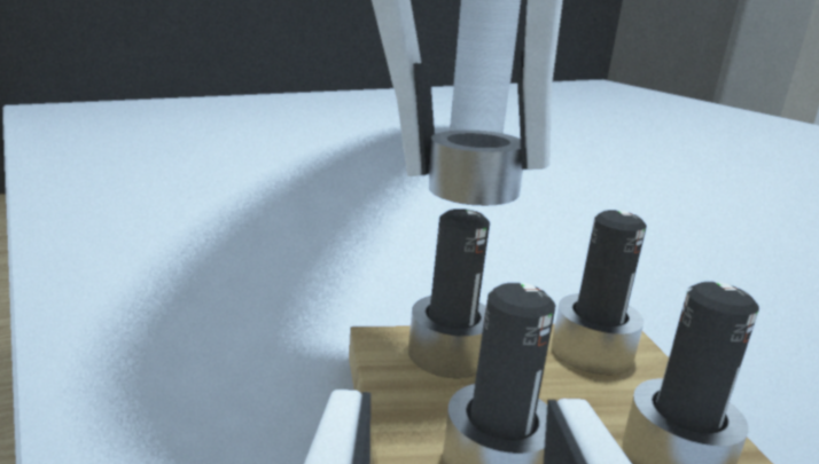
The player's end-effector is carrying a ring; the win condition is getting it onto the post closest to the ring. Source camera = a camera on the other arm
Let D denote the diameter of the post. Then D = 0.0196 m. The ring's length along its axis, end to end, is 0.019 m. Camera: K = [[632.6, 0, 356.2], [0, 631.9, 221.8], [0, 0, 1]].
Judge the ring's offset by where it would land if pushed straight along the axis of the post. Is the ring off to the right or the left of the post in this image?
The right
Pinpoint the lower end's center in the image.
(473, 191)
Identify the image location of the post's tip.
(465, 215)
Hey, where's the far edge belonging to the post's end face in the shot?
(465, 208)
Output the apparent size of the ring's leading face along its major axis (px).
92 px
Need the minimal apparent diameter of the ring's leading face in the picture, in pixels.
27 px
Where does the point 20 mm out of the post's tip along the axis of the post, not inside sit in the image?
(471, 165)
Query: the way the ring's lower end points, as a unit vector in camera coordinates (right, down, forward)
[-0.02, 0.93, 0.36]
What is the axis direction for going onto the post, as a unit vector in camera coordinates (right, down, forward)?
[-0.05, 0.93, 0.37]
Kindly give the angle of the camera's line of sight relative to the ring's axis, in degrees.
72°
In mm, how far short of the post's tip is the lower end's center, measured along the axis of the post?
10.1 mm
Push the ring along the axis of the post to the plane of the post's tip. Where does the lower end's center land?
(470, 216)
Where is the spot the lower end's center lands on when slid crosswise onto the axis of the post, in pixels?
(468, 190)
